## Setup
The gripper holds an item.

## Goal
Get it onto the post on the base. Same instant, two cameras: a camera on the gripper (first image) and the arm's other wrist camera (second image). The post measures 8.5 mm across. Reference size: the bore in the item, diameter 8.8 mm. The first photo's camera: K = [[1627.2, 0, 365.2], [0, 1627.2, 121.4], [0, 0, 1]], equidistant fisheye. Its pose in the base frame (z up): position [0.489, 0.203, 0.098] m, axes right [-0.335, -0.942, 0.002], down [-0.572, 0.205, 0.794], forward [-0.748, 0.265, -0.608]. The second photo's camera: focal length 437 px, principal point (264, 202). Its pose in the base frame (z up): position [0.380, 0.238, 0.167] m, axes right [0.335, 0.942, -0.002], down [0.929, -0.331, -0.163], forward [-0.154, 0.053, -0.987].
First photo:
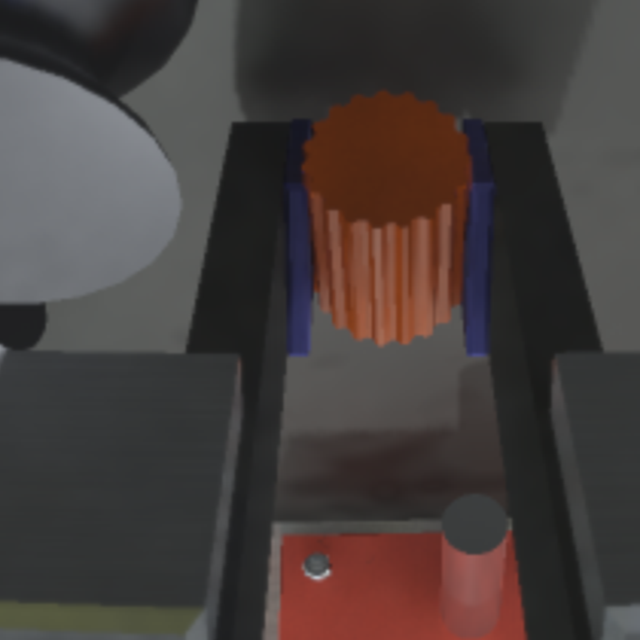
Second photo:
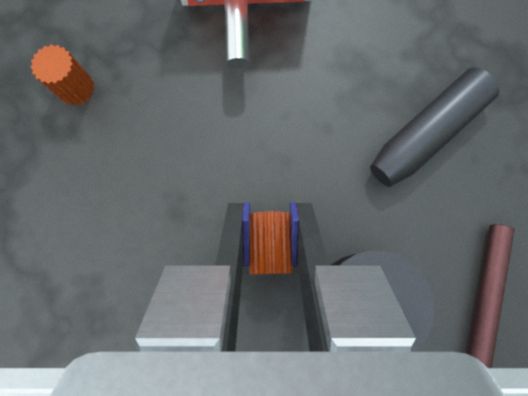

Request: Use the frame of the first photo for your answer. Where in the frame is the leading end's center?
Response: (389, 279)
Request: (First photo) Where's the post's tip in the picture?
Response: (474, 524)
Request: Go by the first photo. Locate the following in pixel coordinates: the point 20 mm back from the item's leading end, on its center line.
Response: (386, 161)
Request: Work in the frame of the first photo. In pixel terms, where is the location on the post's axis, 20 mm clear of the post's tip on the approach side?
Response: (478, 456)
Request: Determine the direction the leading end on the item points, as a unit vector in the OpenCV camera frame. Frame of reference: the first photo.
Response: [0.02, 0.60, 0.80]
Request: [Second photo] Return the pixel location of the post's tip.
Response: (237, 63)
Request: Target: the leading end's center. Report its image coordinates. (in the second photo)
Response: (269, 214)
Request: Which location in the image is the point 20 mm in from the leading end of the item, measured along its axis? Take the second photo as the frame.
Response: (270, 272)
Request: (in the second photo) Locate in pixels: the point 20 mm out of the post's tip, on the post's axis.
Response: (239, 115)
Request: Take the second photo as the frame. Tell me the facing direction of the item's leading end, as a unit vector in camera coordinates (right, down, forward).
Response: [-0.02, -0.98, 0.18]
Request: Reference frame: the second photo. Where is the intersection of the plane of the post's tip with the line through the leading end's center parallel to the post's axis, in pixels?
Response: (263, 65)
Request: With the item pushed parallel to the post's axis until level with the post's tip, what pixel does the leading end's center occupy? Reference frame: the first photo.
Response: (401, 511)
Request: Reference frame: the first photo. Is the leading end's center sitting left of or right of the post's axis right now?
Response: left
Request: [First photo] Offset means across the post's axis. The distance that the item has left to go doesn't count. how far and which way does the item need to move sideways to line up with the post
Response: 9.3 mm right
